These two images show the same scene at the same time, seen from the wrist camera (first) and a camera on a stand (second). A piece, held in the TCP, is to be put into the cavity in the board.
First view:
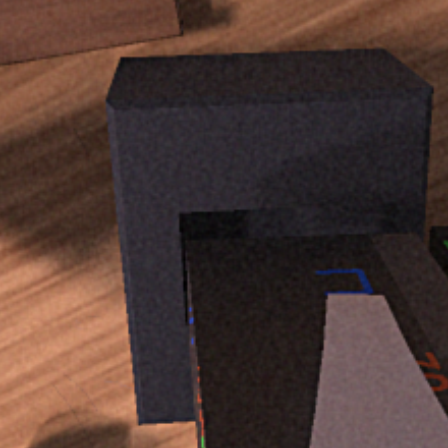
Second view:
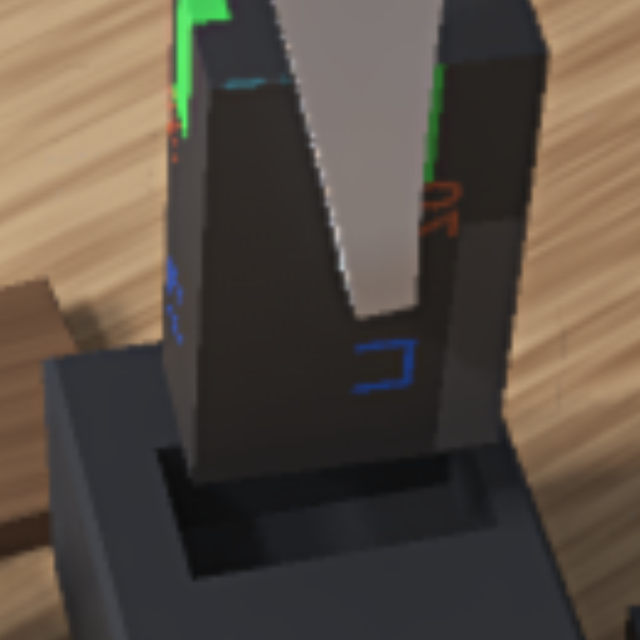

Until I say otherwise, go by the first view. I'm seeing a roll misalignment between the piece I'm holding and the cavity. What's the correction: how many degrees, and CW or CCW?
2° CCW
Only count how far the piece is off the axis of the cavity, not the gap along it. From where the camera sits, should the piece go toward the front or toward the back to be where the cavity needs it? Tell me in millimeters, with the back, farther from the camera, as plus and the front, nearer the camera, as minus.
+0.9 mm
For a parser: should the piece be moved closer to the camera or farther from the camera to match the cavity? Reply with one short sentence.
It should be moved farther from the camera.
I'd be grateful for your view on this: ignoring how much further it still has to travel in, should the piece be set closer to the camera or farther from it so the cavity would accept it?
farther
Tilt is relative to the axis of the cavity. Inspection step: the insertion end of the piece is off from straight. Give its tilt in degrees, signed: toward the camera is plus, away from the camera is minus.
3°
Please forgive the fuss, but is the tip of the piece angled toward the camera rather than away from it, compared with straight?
Yes
